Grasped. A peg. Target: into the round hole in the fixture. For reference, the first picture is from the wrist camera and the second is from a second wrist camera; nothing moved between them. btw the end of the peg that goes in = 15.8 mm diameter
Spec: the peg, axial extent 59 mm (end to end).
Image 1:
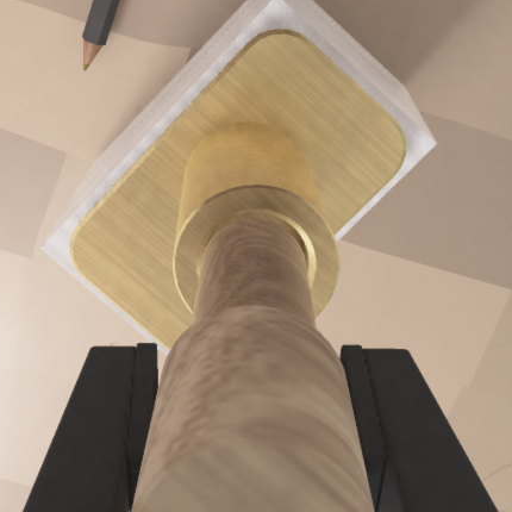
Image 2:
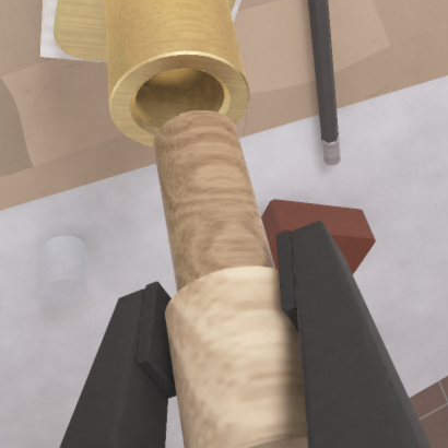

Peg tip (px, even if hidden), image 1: (253, 263)
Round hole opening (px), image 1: (255, 265)
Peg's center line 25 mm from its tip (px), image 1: (253, 345)
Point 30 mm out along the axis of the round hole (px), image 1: (267, 366)
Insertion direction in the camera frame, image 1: [0.03, -0.19, 0.98]
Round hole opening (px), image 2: (180, 104)
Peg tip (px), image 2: (193, 131)
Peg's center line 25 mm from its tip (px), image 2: (218, 245)
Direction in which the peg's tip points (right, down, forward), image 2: [-0.19, -0.66, 0.72]
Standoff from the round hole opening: 5 mm
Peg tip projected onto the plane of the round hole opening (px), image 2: (190, 111)
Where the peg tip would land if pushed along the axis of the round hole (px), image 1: (252, 249)

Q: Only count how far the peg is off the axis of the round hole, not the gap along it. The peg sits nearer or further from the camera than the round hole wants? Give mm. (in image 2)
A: Further, 2 mm.

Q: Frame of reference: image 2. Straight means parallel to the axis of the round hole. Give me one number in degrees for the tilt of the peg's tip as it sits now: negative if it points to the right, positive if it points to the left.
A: +3°

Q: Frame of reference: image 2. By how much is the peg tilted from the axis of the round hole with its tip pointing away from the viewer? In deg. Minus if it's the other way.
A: 0

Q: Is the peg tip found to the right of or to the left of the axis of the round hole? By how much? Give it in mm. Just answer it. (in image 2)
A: 2 mm right
